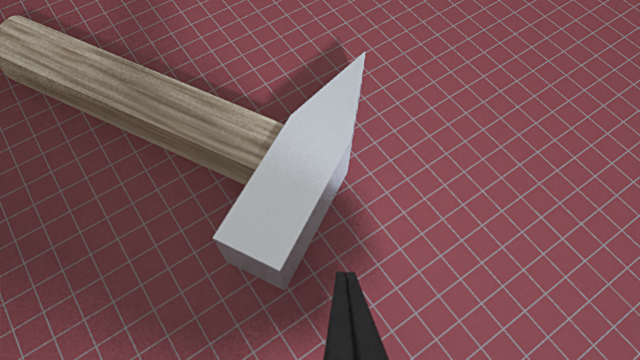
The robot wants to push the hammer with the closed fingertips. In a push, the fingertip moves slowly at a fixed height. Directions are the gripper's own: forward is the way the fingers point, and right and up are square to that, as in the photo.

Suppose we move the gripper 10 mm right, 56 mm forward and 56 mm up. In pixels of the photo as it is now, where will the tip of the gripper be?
[362, 111]

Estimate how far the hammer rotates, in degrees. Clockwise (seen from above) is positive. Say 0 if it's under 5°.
0
